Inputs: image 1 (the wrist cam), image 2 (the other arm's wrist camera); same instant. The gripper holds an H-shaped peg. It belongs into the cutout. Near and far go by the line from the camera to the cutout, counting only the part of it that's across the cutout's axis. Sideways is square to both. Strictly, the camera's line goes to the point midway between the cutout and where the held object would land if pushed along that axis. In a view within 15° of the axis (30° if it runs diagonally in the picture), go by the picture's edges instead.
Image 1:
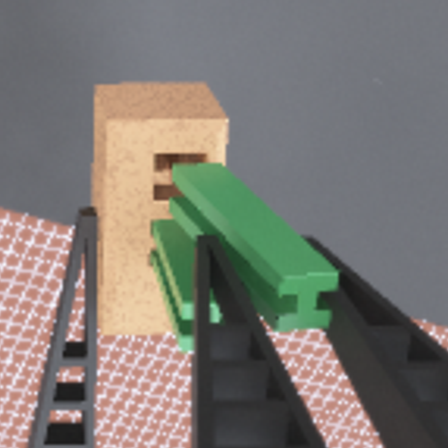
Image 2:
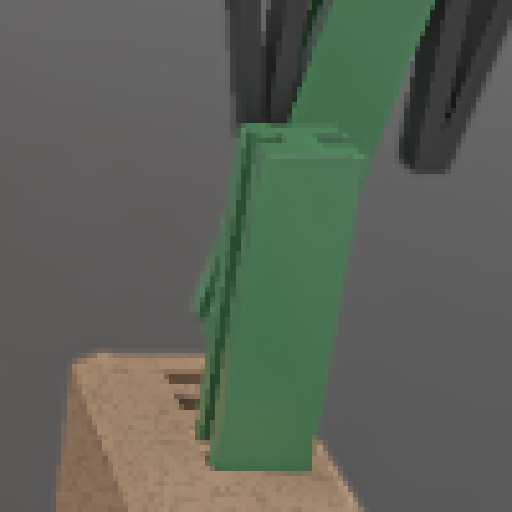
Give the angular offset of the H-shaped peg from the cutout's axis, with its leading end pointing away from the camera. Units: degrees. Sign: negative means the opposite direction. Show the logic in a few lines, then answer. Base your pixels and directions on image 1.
Leading end at (194, 186)
30 mm back along its center line: (272, 267)
If it were straight, that would be at (232, 268)
The difference has a component of 16.3 px away from the camera
At about 6.03 px/mm, that's 16.3 / 6.03 = 2.7 mm
Its rear end leans asin(2.7 / 30) = 5° that way, so its leading end points towards the camera
Final answer: -5

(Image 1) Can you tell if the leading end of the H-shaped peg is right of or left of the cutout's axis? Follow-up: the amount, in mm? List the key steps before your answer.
Leading end at (194, 186), cutout at (179, 177)
Gap along the axis ≈ 5.6 mm
Pushed straight in, it lands at (188, 174)
Its miss has a component of 9.0 px right
Scale that way ≈ 5.76 px/mm
Offset = 9.0 / 5.76 = 1.6 mm
Final answer: right, 1.6 mm

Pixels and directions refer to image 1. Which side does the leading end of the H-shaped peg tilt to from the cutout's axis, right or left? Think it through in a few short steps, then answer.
Leading end at (194, 186)
30 mm back along its center line: (272, 267)
If it were straight, that would be at (232, 268)
The difference has a component of 37.1 px right
At about 6.94 px/mm, that's 37.1 / 6.94 = 5.3 mm
Its rear end leans asin(5.3 / 30) = 10° that way, so its leading end points left
Final answer: left

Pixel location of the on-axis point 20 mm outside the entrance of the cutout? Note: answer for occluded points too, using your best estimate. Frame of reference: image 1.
(202, 226)

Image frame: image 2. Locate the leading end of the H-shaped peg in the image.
(240, 335)

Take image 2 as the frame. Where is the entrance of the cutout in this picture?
(219, 389)

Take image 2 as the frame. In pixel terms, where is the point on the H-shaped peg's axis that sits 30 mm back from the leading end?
(352, 38)

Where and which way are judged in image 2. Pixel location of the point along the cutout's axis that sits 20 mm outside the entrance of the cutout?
(249, 195)

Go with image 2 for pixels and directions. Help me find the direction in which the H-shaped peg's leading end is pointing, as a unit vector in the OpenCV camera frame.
[-0.24, 0.88, 0.42]

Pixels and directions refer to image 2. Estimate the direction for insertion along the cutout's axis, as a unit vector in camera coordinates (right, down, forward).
[-0.04, 0.90, 0.43]

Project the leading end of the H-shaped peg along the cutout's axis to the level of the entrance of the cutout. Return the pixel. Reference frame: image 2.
(232, 387)
